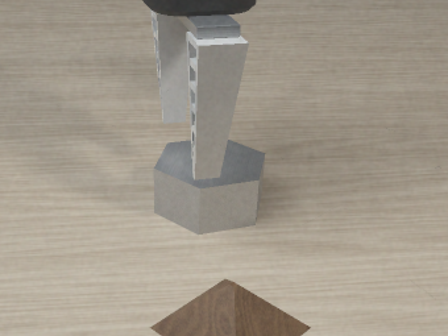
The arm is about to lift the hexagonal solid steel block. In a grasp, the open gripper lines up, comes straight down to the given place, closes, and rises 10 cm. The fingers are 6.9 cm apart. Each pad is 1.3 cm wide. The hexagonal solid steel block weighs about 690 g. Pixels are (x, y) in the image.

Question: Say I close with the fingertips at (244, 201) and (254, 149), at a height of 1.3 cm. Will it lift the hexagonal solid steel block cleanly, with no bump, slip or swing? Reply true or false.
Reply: false
